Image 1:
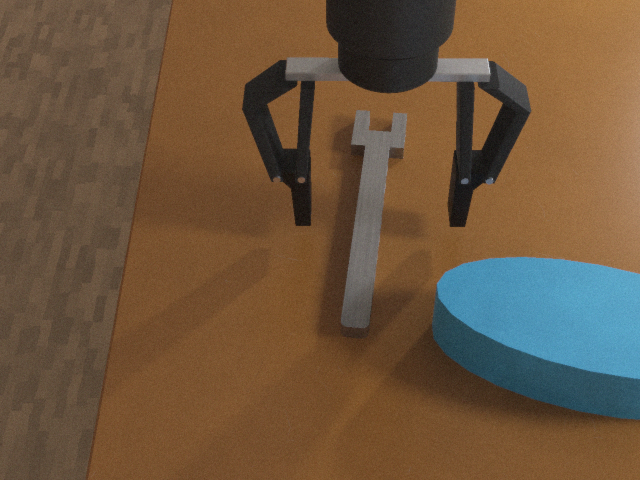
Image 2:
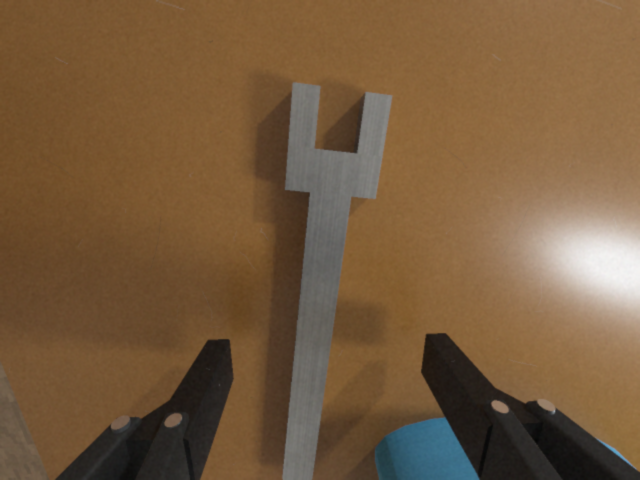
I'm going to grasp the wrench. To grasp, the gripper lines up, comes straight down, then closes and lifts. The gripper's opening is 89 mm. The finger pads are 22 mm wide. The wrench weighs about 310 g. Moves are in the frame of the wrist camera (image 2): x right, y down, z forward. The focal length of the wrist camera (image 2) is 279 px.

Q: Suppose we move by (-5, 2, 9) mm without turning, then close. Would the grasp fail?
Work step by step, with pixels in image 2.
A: Open fingertips: (227, 356) and (406, 351)
Their height above the table: 7 mm
Way in: clear.
The fingers overlap it by 3 mm from their tips.
Width at the pads: 17 mm
Once gripped, the pads press on it head-on.
Weight: about 310 g
Center of mass: (316, 304), 26 mm horizontally from the middle of where it's gripped
The pads can hold that.
Answer: No.

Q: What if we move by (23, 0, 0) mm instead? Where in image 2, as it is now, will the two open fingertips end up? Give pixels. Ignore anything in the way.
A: (281, 359) and (471, 353)

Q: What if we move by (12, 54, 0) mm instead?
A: (258, 478) and (449, 468)
